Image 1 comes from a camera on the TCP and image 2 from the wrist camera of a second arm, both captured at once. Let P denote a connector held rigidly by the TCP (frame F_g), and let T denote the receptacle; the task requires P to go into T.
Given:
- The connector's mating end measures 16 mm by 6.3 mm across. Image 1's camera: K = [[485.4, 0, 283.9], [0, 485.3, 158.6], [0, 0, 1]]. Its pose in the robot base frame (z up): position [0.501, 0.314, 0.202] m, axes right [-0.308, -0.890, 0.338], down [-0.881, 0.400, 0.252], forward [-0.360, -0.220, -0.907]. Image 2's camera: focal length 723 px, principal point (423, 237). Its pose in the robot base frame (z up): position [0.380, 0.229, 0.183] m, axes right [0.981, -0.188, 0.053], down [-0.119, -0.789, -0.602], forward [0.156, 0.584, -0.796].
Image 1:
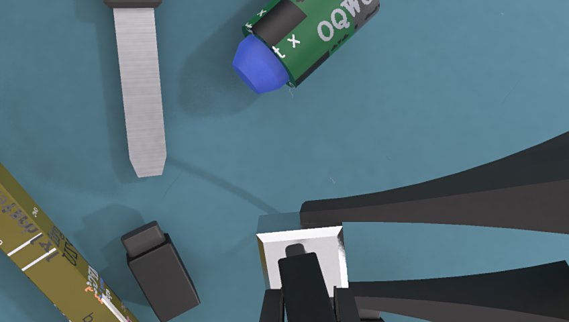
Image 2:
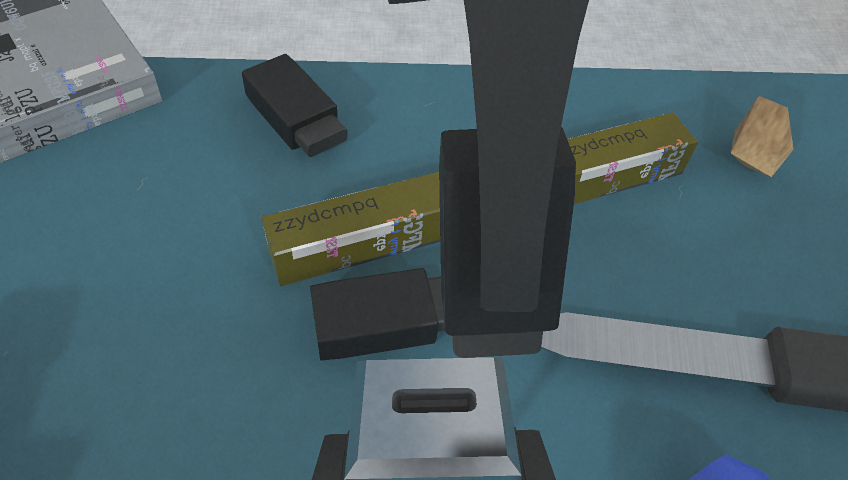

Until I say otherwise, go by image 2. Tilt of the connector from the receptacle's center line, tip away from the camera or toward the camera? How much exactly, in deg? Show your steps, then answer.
If it were straight, the connector would be seen about 51° from end-on
It's seen about 43° from end-on
Its back end leans 51 - 43 = 8° toward the camera, so its tip points away from the camera
Answer: away, 8°

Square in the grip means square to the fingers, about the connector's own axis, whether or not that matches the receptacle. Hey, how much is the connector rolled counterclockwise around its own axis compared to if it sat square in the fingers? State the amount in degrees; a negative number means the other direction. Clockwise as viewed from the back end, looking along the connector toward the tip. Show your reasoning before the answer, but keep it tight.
Across its tip, its midline runs from (452, 346) to (539, 341)
Square in the fingers, that would run from (452, 342) to (540, 345)
So it's rolled about 7° counterclockwise
Answer: +7

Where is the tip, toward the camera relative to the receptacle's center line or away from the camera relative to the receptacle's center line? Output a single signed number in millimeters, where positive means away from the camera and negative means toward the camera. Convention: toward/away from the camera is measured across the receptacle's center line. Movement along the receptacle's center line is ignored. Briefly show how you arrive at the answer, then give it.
Image 2: tip at (496, 343), receptacle at (434, 400)
Image 1: tip at (297, 264), receptacle at (300, 268)
Let g be the gap along the axis, d the offset away from image 2's camera, and s the offset to the right in image 2
s ≈ 11.6 mm
In image 2 it looks 9.8 mm out along the axis: 0.72 g + 0.69 d - 0.04 s = 9.8
In image 1 it looks -1.2 mm across the axis (right is positive): -1.0 d - 0.04 s = -1.2
Solving: g = 13.6 mm, d = 0.7 mm
Answer: +0.7
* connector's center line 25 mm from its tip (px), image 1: (309, 314)
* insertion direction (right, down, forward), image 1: [0.03, -0.39, 0.92]
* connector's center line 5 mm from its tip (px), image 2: (497, 324)
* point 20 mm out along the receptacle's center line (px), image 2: (432, 317)
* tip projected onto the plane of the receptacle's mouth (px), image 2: (494, 399)
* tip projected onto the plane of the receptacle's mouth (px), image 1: (297, 241)
